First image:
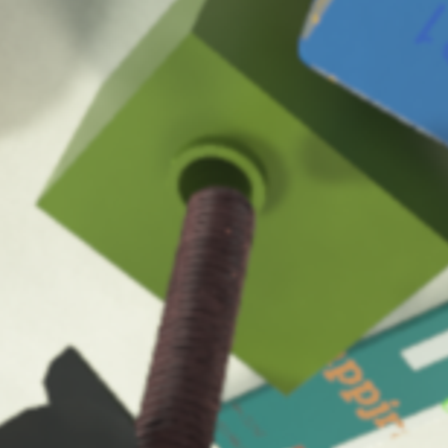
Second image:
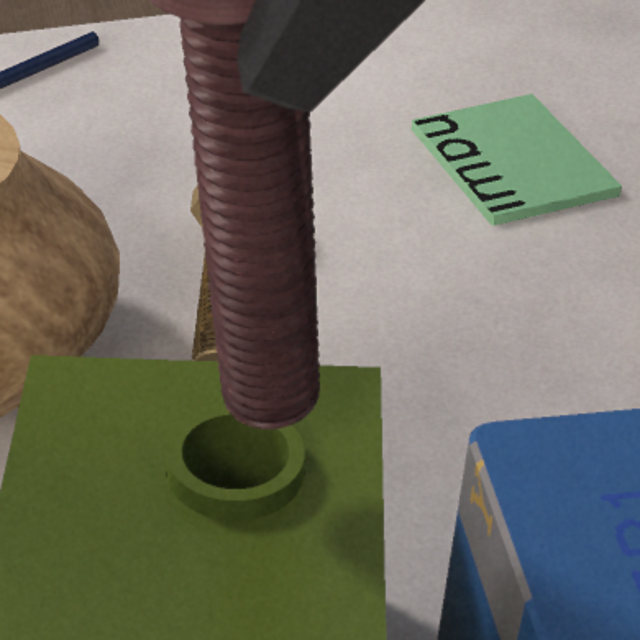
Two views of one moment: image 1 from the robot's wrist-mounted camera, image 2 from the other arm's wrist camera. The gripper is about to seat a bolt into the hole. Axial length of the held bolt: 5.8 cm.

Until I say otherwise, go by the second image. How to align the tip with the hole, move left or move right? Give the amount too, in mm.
Left, 3.6 mm
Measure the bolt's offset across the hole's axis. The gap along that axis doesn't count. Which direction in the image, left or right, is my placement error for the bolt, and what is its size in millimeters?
Right, 3.6 mm
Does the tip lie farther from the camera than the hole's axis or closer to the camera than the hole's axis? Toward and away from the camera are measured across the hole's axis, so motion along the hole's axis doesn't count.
Closer
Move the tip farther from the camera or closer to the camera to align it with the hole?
Farther
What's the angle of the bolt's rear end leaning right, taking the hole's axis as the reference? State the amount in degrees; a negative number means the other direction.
-4
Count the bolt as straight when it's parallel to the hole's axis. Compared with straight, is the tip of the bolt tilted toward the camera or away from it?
The tip is tilted 7° away from the camera.
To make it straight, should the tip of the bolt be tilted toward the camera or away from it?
The tip should be tilted 7° toward the camera.
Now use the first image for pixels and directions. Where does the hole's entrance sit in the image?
(215,189)
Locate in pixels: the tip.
(222,212)
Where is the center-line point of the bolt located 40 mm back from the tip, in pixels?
(174,433)
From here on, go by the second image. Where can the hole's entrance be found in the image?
(235,451)
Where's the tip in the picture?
(271,393)
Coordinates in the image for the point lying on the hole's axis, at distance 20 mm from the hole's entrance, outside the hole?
(236,301)
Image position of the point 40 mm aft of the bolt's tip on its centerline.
(246,67)
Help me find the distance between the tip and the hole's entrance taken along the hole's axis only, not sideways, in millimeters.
9.0 mm
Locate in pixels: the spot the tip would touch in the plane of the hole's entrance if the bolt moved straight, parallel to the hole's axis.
(269,457)
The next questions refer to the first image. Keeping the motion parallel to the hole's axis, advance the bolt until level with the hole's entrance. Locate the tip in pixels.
(234,178)
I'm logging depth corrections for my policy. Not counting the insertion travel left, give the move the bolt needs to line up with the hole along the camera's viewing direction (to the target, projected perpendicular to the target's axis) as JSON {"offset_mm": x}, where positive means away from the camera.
{"offset_mm": 3.1}
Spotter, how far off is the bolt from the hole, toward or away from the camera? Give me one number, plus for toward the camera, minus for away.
+3.1 mm
